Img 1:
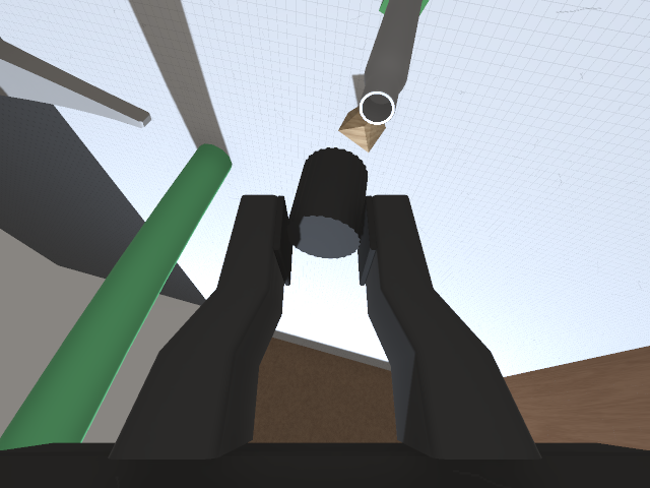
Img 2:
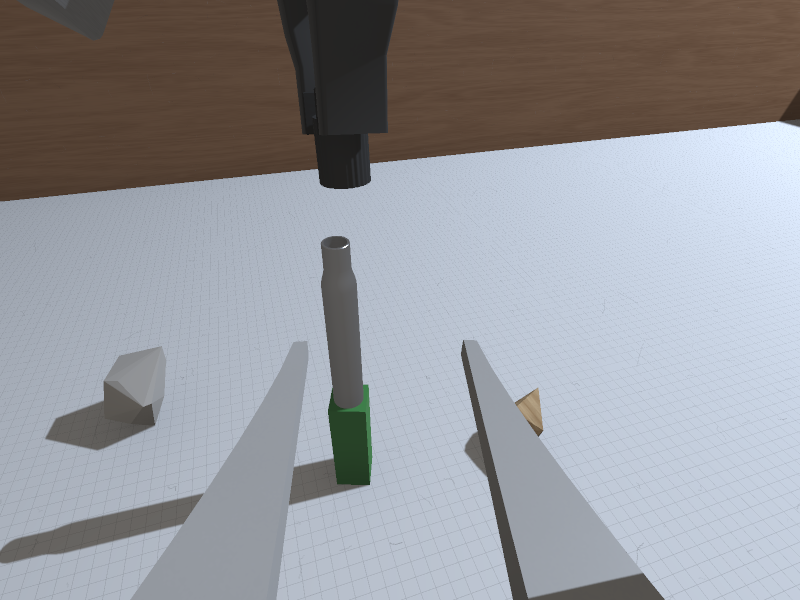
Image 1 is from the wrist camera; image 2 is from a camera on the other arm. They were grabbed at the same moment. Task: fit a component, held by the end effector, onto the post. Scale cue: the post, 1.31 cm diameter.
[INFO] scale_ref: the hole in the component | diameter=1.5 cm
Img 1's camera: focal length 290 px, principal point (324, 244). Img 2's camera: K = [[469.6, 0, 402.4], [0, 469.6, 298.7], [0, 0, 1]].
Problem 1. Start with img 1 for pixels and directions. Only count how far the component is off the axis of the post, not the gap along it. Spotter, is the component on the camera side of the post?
No

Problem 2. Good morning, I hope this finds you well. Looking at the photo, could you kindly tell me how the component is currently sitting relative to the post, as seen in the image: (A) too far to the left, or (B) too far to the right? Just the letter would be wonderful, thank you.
A

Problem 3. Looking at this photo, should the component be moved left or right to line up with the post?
It should be moved right.

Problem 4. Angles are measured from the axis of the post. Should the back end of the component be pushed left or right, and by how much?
Left, 5°

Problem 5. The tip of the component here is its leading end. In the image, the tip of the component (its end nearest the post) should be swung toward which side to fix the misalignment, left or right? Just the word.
right

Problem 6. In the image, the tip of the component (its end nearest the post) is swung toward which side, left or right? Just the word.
left
